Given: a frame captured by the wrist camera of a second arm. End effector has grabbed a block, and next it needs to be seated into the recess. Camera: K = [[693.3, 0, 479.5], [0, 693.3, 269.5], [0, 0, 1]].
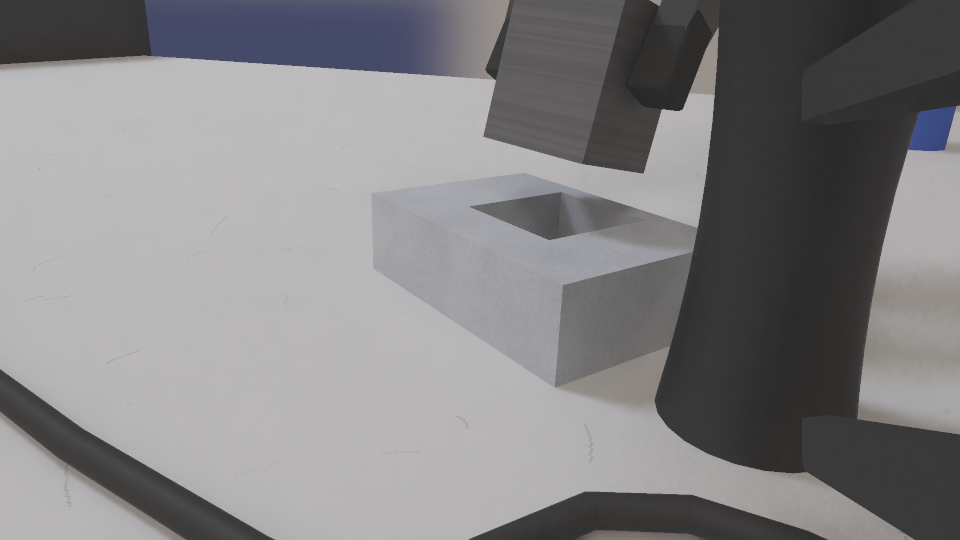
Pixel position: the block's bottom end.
[564, 155]
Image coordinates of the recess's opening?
[555, 213]
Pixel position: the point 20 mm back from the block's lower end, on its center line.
[585, 74]
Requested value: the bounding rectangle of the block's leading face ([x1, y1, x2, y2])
[483, 136, 643, 173]
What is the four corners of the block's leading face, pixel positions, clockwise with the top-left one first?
[483, 136], [550, 148], [643, 173], [582, 164]
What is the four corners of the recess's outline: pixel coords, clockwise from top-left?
[468, 206], [561, 191], [646, 220], [549, 240]
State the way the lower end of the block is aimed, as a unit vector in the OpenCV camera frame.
[-0.22, 0.95, 0.23]
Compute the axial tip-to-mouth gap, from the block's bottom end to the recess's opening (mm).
14.5
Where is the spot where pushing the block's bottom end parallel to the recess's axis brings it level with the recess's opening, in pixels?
[560, 211]
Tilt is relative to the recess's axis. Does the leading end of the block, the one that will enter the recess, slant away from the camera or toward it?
toward
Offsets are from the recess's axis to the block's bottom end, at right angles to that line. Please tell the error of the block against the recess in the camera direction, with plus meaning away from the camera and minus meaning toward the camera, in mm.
+2.0 mm
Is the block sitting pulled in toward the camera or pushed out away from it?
Pushed out away from the camera, 2.0 mm.
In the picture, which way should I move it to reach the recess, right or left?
left
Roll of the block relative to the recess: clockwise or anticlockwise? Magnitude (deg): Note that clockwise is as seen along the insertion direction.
13° anticlockwise
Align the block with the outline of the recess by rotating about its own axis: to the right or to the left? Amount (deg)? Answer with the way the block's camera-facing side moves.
13° left
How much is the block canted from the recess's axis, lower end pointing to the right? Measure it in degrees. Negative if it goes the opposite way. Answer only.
-10
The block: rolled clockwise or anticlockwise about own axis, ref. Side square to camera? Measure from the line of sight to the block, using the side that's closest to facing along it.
Clockwise
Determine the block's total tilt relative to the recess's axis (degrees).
13
